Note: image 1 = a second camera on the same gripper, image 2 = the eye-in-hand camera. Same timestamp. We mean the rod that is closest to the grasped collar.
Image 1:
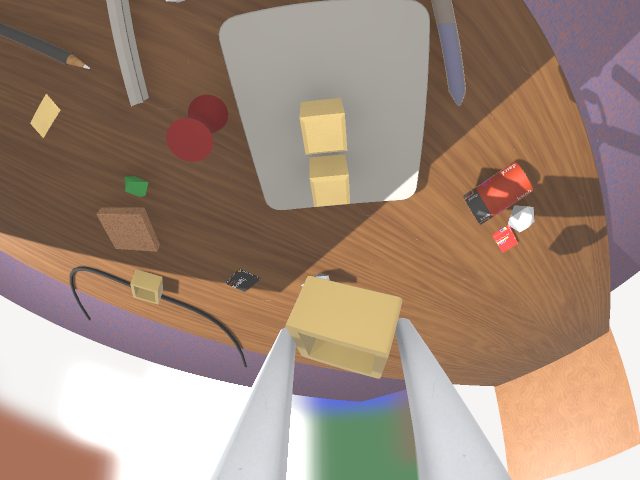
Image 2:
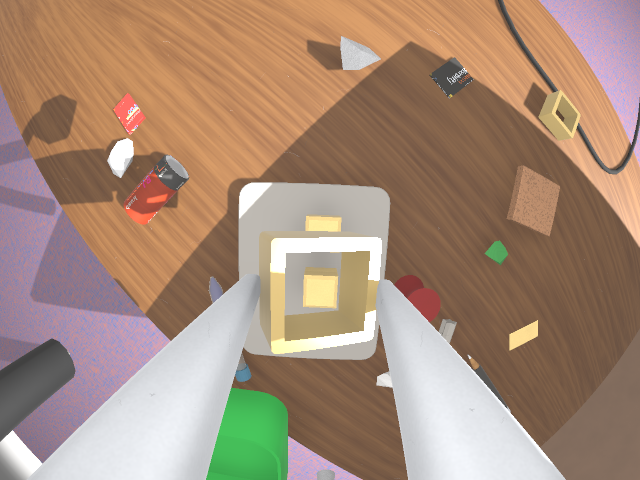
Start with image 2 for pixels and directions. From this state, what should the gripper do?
Tilt the grasped collar's tail end 21° left, pivoting on its leading end. Move the grasped collar 5.8 mm right and 6.0 mm up in the image. Then guide it straight on.
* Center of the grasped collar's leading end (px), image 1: (354, 308)
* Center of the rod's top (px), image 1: (330, 193)
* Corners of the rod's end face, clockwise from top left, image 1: (313, 182), (345, 180), (346, 203), (317, 206)
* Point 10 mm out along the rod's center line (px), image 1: (331, 205)
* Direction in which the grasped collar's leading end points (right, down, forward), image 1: [0.35, -0.76, 0.55]
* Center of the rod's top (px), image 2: (322, 234)
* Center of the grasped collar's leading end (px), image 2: (306, 279)
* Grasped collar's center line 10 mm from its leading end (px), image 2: (317, 287)
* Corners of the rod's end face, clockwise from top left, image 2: (309, 219), (338, 221), (336, 249), (307, 248)
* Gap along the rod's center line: 74.2 mm
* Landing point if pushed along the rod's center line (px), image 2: (313, 244)
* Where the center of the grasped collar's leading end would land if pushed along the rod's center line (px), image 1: (340, 183)
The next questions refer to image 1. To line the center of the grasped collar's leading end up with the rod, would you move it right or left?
Left
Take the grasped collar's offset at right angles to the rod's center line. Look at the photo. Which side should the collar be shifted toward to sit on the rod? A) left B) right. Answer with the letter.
A
